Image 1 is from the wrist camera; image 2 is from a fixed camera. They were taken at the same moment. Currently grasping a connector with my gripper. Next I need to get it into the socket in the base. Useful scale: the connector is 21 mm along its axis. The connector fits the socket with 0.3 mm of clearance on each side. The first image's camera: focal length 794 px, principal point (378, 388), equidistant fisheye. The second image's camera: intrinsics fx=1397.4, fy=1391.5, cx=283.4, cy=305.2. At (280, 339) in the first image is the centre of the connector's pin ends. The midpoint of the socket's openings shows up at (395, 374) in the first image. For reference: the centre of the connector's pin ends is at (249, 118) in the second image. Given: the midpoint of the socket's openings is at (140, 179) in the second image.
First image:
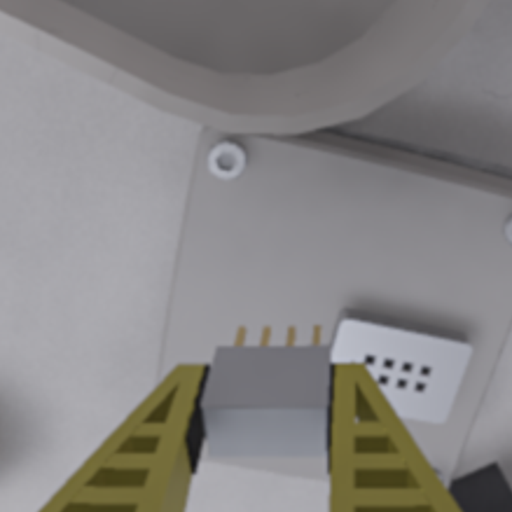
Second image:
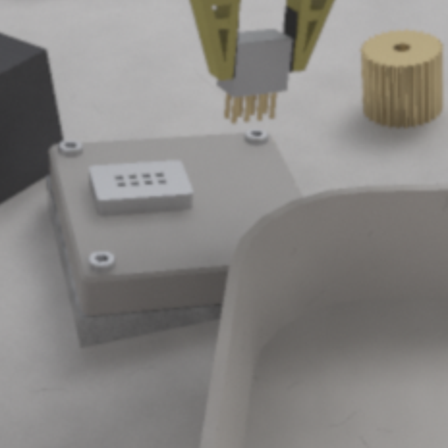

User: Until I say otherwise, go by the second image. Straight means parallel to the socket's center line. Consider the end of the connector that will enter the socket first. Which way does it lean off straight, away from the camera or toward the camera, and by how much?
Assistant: Toward the camera, 6°

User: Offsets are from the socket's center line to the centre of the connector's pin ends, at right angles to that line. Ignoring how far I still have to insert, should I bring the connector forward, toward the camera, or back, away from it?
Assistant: I should bring it back.

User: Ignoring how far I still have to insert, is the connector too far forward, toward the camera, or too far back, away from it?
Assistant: It's too far forward.

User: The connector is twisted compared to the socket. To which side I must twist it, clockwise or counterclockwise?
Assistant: Clockwise

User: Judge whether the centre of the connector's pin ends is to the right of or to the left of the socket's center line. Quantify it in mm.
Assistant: right, 26 mm

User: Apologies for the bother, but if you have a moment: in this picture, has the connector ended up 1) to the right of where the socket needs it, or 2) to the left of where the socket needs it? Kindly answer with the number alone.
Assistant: 1
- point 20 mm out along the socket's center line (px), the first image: (409, 437)
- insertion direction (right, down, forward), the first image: [-0.09, -0.52, 0.85]
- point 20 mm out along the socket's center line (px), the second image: (141, 109)
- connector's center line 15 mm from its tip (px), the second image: (254, 59)
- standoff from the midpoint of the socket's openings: 24 mm
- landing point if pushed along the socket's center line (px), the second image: (244, 202)
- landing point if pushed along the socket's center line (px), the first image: (282, 273)

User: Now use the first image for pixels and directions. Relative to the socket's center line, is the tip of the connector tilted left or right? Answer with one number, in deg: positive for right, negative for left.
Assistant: 5

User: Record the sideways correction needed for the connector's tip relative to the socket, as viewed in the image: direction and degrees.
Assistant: Left, 5°

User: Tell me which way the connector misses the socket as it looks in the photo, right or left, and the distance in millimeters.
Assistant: Left, 17 millimeters

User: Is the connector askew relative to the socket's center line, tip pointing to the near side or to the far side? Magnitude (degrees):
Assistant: near side, 4 degrees

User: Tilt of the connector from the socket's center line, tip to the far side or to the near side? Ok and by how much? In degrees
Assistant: near side, 4 degrees
